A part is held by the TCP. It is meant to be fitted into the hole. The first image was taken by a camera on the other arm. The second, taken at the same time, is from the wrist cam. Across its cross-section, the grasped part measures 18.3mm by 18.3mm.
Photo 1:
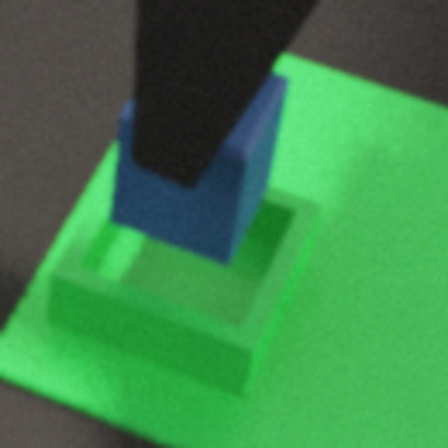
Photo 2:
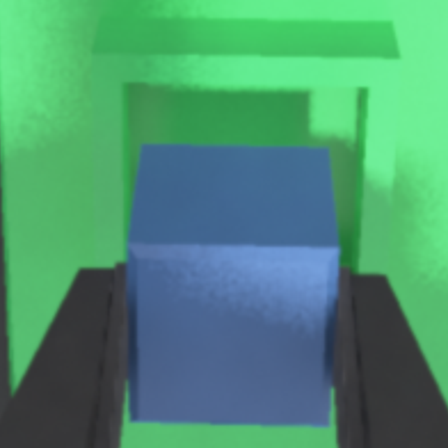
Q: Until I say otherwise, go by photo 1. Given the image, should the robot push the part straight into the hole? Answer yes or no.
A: Yes. It's lined up and straight, so push it straight in.
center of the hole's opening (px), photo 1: [189, 237]
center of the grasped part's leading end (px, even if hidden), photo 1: [189, 206]
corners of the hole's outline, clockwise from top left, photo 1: [141, 155], [297, 210], [240, 328], [77, 266]
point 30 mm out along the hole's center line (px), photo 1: [212, 94]
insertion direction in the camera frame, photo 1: [0.00, 0.73, 0.68]
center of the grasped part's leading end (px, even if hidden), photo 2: [233, 224]
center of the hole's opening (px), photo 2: [242, 196]
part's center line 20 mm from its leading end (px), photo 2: [231, 324]
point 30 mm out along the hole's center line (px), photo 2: [241, 341]
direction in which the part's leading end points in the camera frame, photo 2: [0.03, -0.43, 0.90]
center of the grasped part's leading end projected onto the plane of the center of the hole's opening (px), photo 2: [233, 192]
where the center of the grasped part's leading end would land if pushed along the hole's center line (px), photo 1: [183, 241]
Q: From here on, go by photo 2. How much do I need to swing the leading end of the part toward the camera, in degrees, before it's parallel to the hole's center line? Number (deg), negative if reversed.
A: 0
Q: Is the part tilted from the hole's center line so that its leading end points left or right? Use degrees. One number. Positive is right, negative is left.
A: 0
